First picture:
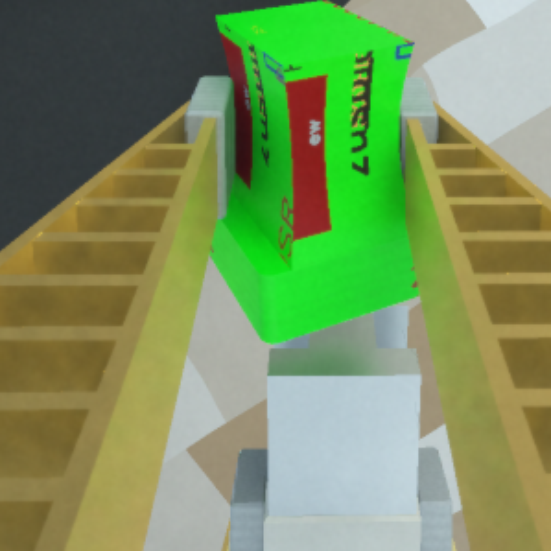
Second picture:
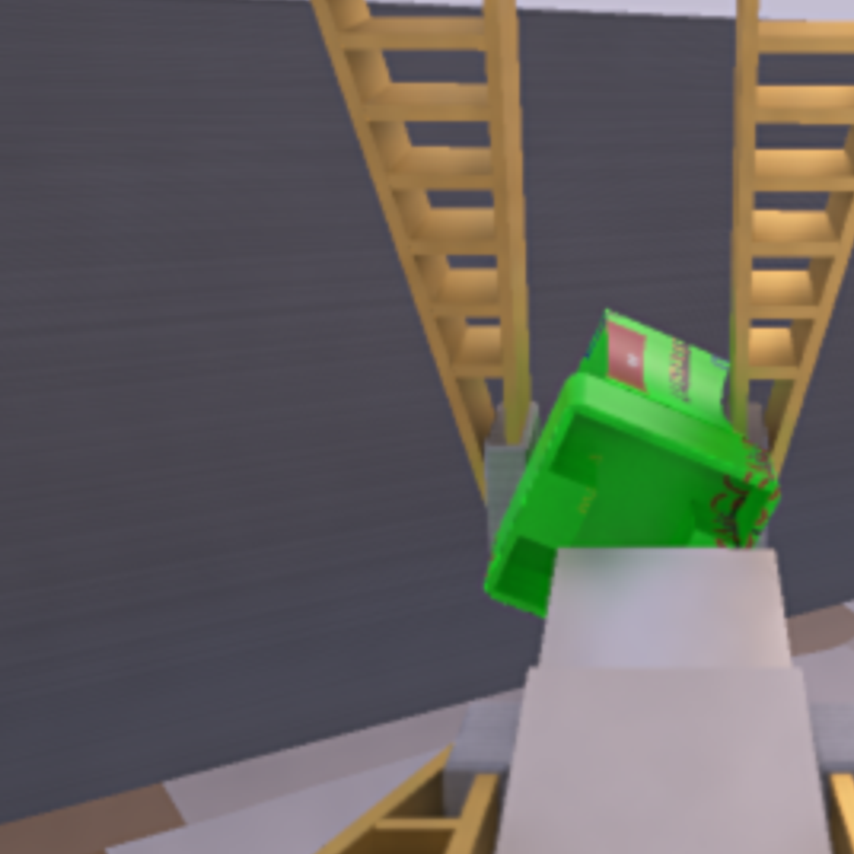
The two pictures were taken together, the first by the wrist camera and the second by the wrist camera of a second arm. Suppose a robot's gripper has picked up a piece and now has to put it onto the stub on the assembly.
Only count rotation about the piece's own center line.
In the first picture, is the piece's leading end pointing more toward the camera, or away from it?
Away
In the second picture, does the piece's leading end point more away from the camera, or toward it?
Toward
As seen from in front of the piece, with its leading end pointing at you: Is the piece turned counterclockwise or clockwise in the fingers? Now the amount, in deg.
Clockwise, 25°
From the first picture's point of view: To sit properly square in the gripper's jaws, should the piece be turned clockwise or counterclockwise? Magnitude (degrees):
Clockwise, 25°
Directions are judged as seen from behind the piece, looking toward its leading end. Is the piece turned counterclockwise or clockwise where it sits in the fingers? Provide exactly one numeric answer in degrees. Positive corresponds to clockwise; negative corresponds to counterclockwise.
-25
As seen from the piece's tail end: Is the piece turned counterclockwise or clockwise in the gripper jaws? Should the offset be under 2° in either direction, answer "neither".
Counterclockwise
